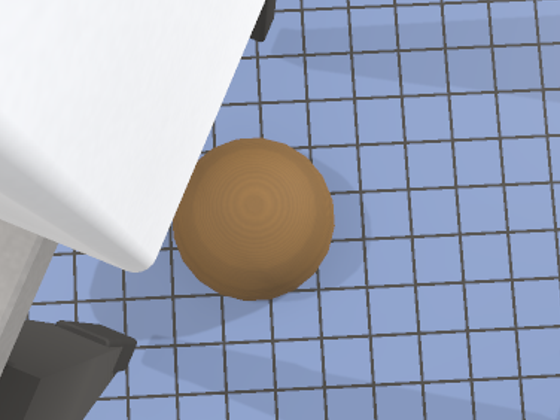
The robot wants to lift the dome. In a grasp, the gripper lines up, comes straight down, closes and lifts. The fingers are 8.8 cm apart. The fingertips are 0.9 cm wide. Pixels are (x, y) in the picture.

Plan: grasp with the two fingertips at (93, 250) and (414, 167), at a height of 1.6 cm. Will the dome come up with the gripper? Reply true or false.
false
